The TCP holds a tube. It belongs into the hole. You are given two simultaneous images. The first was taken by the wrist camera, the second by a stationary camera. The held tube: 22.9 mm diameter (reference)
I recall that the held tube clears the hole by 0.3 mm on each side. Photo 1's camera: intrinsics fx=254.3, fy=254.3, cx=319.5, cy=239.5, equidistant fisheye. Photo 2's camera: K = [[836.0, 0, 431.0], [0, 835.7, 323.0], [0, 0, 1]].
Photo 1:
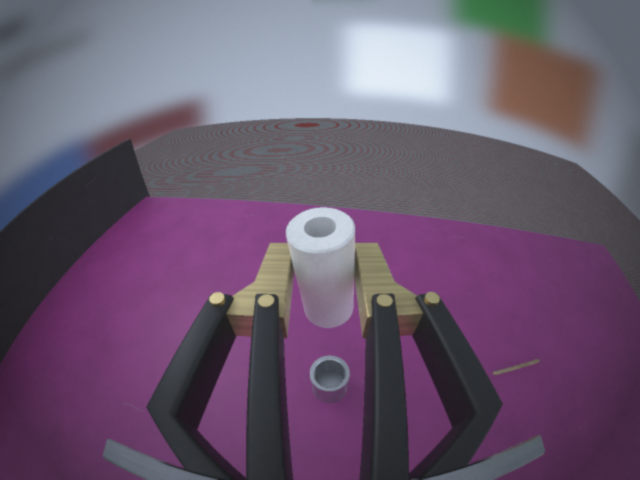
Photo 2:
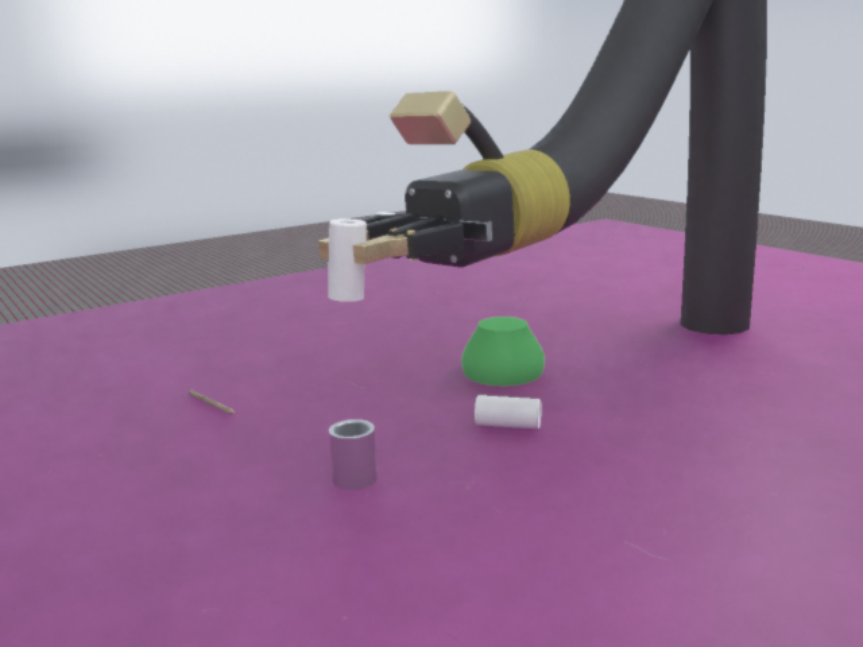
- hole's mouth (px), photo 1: [329, 372]
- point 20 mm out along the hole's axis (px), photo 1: [329, 362]
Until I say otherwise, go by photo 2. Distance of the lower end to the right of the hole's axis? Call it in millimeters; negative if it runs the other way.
1.8
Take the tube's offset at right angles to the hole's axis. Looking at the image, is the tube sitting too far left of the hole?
No
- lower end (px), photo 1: [328, 306]
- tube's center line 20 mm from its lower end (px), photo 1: [325, 280]
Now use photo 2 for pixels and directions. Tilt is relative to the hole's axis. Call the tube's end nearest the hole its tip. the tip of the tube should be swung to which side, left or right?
right
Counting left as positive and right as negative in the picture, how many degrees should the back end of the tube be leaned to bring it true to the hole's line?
4.9°
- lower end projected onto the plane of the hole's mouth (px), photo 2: [354, 427]
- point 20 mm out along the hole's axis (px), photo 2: [349, 400]
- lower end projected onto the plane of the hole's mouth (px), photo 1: [329, 375]
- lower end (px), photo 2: [346, 296]
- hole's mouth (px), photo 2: [351, 428]
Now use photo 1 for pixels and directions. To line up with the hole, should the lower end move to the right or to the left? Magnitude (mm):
0.1 mm right
